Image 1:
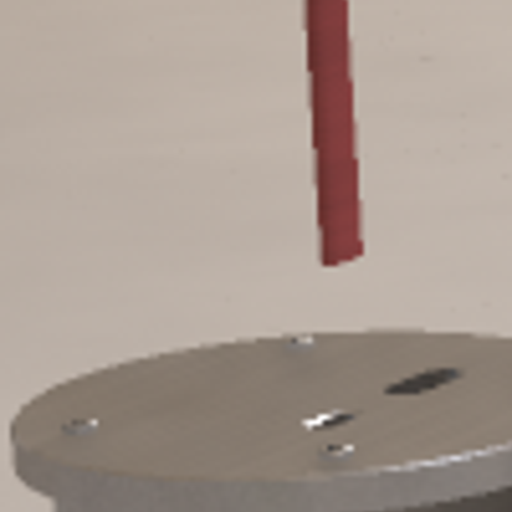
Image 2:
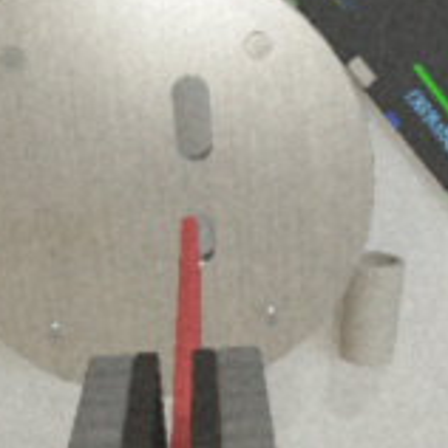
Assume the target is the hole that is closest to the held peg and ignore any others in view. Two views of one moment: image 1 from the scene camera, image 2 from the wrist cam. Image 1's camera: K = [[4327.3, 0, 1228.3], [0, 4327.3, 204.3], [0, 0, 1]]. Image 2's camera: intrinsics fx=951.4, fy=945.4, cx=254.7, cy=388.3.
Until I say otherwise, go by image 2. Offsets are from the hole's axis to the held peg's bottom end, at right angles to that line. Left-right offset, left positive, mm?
1.7 mm
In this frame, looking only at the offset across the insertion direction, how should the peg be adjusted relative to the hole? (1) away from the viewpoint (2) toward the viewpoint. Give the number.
1
